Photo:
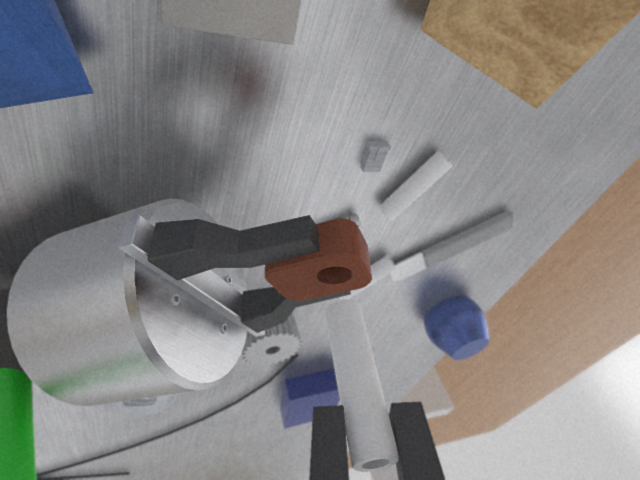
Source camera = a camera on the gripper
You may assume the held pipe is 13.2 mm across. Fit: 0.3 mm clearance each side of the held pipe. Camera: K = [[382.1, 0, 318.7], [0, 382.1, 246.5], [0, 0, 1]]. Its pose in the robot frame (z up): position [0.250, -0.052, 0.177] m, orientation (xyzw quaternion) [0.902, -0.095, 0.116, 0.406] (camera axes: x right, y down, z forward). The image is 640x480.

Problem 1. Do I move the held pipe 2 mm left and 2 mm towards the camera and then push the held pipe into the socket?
Not yet. Swing the held pipe's tail end 6° left and 12° away from the camera, pivoting on its leading end. Then make that move, and guide it straight in.

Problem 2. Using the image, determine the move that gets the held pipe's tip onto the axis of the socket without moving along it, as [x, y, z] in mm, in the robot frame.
[-2.1, 2.2, -0.3]

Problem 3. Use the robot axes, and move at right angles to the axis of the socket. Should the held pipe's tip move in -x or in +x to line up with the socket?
-x

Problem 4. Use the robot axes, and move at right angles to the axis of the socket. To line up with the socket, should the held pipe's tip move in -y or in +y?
+y

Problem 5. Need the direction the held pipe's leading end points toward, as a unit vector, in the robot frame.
[0.15, -0.07, -0.99]
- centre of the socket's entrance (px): [334, 275]
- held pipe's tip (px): [342, 310]
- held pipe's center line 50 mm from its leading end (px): [374, 458]
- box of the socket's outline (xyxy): [316, 266, 352, 284]
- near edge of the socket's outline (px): [333, 266]
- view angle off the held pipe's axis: 55°
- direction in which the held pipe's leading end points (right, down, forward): [-0.13, -0.69, 0.71]
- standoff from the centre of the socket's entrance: 13 mm
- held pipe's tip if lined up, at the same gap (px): [336, 308]
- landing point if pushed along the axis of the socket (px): [340, 278]
